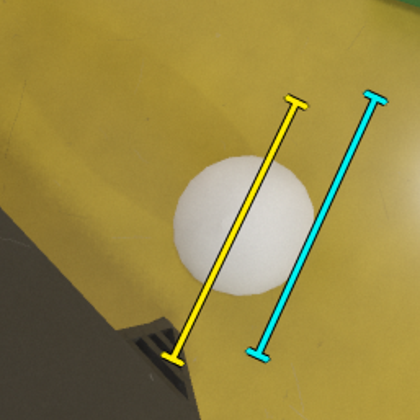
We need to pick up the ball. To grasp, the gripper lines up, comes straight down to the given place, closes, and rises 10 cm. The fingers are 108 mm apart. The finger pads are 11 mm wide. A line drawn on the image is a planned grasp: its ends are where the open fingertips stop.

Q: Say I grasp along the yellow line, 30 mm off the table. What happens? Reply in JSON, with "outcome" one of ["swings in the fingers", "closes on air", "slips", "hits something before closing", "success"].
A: {"outcome": "success"}
